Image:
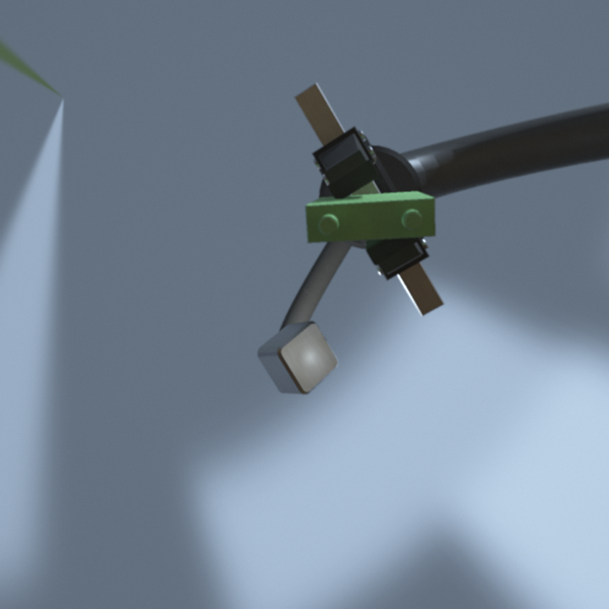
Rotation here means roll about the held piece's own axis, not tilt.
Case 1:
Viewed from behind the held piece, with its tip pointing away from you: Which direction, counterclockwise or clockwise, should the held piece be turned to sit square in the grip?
Clockwise

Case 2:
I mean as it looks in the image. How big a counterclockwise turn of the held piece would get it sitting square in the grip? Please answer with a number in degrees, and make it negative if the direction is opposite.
28

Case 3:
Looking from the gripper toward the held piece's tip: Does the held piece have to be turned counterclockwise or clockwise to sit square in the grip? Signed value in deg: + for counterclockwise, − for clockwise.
-28

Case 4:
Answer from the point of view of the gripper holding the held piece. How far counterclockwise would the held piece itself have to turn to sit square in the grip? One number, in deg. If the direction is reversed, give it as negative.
-28
